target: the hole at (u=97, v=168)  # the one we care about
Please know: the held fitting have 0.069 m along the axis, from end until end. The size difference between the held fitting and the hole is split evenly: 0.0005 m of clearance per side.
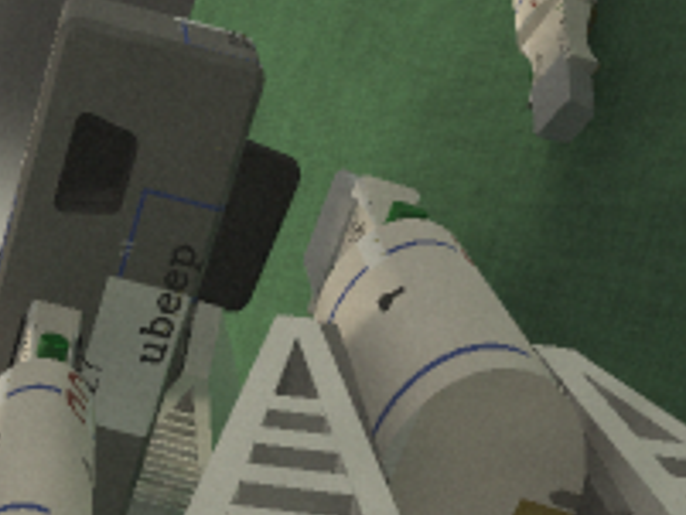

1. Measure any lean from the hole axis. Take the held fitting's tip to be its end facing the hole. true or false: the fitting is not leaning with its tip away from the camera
false
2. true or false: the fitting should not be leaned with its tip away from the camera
true
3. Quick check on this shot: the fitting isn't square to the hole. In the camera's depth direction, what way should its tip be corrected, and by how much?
Toward the camera, 3°
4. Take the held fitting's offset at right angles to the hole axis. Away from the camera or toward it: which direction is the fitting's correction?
Toward the camera.
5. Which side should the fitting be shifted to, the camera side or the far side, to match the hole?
The camera side, 10 mm.
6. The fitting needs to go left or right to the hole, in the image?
Left
